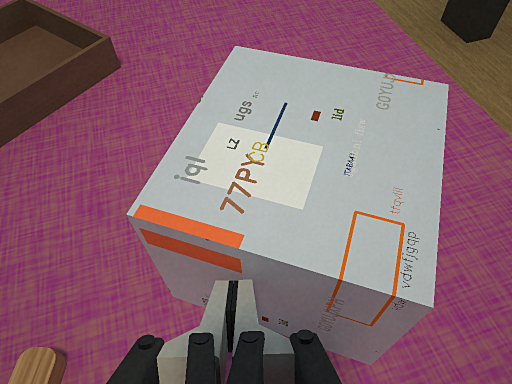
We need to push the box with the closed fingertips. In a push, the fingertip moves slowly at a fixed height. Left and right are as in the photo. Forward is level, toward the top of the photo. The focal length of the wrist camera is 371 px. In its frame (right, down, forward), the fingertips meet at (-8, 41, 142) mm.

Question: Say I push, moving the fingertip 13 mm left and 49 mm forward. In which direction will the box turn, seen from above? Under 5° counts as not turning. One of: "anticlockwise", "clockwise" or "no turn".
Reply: clockwise
